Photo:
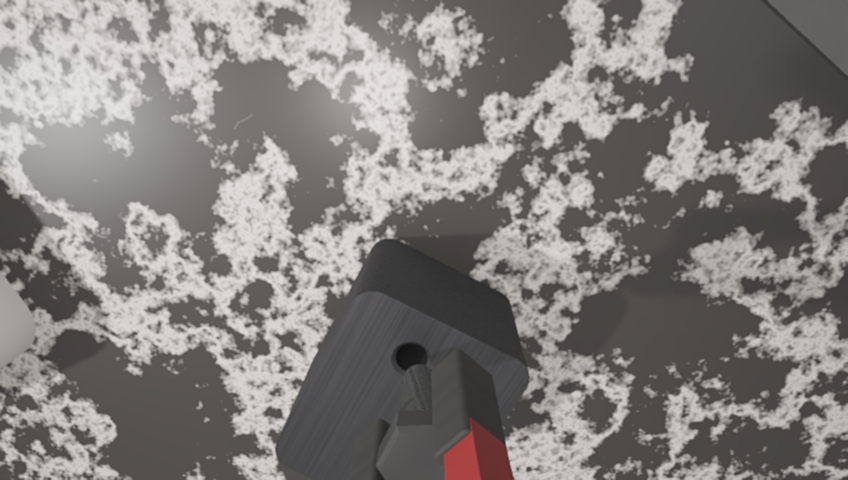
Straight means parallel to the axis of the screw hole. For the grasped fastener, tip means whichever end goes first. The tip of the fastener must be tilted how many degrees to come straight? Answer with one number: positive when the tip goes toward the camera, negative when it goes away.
+17°
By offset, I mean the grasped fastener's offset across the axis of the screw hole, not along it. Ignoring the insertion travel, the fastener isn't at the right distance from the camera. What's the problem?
It's too far from the camera.
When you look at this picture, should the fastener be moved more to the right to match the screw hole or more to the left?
left
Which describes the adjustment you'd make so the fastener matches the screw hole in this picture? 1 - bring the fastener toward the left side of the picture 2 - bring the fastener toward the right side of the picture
1
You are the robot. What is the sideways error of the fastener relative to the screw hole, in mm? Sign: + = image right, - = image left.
+3 mm
